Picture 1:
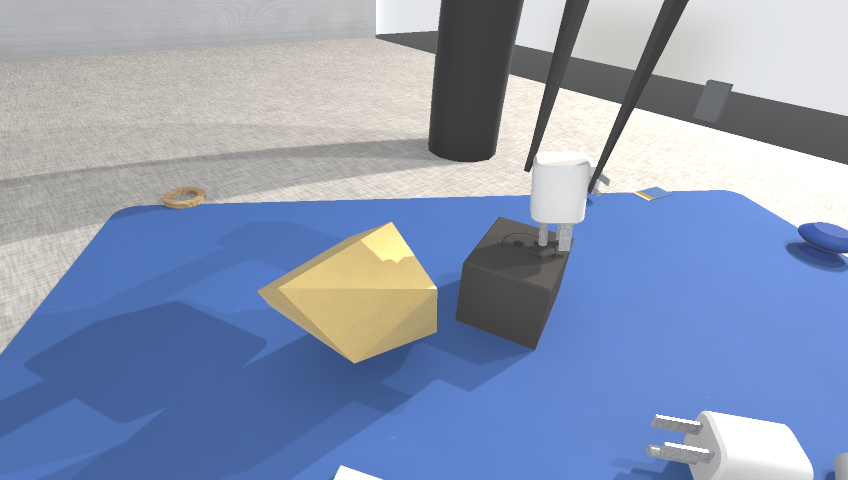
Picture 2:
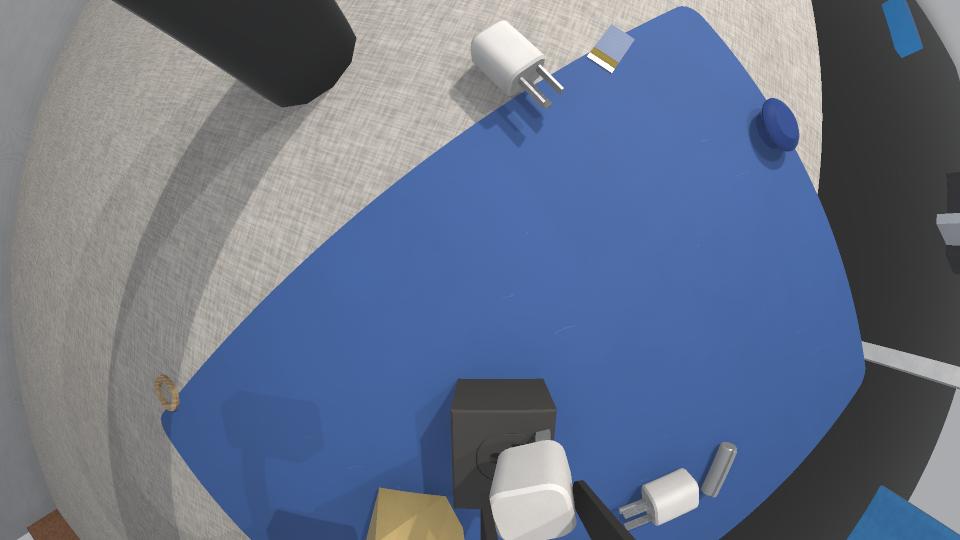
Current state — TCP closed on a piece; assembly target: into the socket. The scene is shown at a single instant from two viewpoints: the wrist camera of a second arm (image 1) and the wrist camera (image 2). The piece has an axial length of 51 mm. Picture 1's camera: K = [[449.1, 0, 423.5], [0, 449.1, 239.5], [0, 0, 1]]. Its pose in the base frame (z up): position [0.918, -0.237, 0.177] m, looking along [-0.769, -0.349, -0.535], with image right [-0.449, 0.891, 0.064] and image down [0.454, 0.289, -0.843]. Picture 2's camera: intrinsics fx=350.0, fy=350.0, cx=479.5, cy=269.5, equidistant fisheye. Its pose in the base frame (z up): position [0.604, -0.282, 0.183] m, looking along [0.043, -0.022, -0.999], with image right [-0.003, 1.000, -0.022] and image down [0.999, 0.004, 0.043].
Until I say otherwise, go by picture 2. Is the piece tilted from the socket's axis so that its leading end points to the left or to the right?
Right
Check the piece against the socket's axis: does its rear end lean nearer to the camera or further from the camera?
Nearer
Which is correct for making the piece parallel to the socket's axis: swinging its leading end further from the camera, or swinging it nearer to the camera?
Nearer
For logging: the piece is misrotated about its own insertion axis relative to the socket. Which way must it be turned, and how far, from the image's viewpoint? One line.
clockwise 17.9 degrees
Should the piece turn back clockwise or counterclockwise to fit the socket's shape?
clockwise
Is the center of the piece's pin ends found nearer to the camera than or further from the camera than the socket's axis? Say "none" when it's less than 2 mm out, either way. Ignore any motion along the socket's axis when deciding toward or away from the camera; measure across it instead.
Nearer
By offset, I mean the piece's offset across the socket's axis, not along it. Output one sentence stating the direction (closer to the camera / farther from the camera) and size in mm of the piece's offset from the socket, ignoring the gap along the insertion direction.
The piece is 5.4 mm closer to the camera.
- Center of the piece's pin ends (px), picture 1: (553, 245)
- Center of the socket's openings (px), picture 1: (528, 246)
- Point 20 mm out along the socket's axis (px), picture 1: (535, 215)
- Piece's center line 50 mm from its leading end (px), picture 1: (561, 160)
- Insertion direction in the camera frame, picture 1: [-0.06, 0.84, 0.53]
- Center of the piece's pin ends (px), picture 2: (535, 445)
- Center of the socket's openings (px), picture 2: (508, 458)
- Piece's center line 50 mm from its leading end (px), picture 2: (532, 516)
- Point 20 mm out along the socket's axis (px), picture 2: (510, 483)
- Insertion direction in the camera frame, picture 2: [0.02, -0.04, 1.00]
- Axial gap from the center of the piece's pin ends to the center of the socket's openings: 1.1 mm
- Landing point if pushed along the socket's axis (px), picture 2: (535, 444)
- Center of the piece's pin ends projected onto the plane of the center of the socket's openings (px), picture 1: (552, 246)
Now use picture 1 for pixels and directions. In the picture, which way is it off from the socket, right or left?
right
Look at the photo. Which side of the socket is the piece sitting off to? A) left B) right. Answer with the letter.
B
